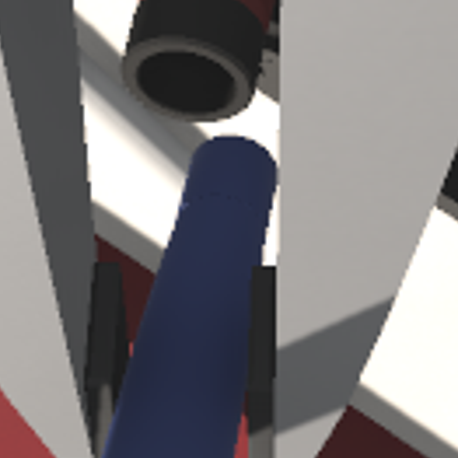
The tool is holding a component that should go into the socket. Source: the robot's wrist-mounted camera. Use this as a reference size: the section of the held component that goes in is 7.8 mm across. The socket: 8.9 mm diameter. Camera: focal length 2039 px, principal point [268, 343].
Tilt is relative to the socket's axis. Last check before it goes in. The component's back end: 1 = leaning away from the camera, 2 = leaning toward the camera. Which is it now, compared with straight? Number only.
2

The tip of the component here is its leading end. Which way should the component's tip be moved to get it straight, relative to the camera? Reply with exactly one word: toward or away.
toward

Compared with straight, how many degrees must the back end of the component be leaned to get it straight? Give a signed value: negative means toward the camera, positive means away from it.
+14.5°

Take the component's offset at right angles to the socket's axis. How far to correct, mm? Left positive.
5.7 mm

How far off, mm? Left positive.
-5.7 mm

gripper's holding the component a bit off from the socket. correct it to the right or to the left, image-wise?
to the left

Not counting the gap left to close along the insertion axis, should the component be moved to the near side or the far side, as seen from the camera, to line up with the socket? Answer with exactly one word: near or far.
near

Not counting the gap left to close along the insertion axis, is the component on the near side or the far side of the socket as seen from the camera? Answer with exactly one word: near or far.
far
